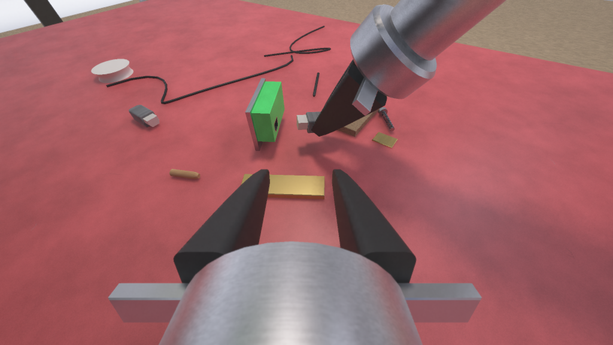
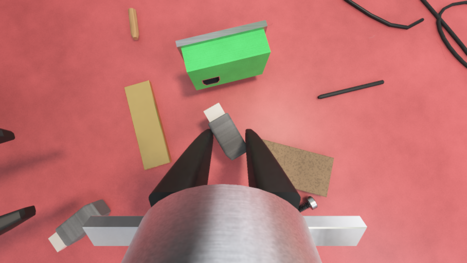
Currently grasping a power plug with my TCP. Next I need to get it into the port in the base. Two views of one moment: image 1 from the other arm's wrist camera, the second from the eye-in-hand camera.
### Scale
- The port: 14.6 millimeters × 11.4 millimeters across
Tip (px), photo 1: (297, 123)
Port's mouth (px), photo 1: (276, 124)
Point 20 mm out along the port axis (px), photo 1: (293, 125)
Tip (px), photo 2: (211, 107)
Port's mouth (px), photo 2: (211, 81)
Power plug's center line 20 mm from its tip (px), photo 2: (223, 128)
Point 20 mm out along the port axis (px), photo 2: (216, 102)
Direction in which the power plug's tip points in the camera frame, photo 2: [-0.50, -0.86, 0.00]
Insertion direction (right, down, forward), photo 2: [-0.25, -0.96, 0.12]
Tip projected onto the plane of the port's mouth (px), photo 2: (204, 79)
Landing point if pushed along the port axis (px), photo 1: (274, 122)
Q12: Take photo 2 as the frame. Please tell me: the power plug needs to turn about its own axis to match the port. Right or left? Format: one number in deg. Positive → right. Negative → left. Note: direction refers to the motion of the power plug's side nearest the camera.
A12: 0.0
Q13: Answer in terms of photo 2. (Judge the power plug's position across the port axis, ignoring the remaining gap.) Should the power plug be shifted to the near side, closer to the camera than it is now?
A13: No
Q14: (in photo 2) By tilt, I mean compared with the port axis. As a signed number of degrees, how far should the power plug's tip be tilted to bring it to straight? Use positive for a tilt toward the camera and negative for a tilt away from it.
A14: -5.9°
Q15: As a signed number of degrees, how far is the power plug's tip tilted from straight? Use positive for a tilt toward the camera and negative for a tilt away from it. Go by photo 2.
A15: +5.9°
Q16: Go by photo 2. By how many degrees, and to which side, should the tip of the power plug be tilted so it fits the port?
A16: 15.9° to the right
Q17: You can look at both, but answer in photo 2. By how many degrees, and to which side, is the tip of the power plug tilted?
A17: 15.9° to the left
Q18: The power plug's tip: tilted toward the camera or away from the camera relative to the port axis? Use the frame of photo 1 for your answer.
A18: Toward
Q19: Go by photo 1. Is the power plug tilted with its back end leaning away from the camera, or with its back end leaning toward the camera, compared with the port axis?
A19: Away
